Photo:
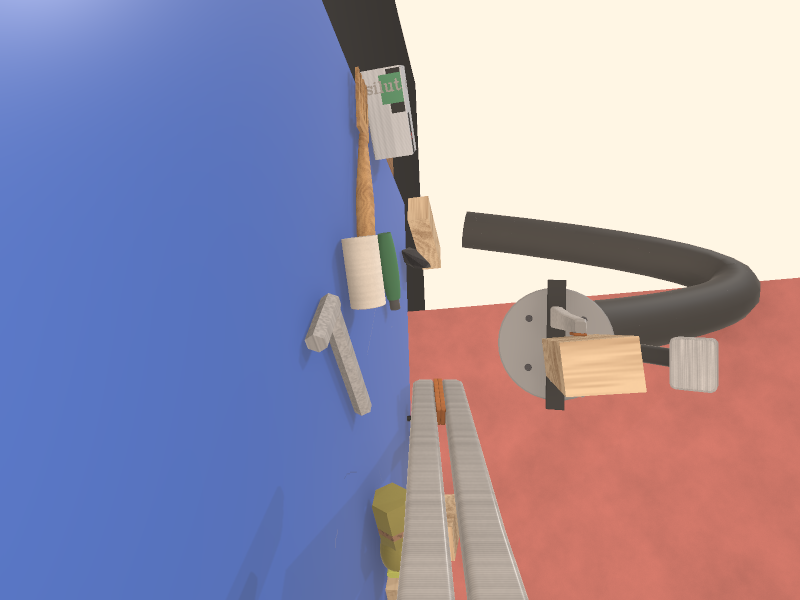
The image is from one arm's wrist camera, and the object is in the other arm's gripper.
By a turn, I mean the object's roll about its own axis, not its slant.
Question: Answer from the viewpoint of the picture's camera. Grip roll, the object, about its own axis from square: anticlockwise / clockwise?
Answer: Anticlockwise
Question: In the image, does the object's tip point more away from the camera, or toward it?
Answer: Toward
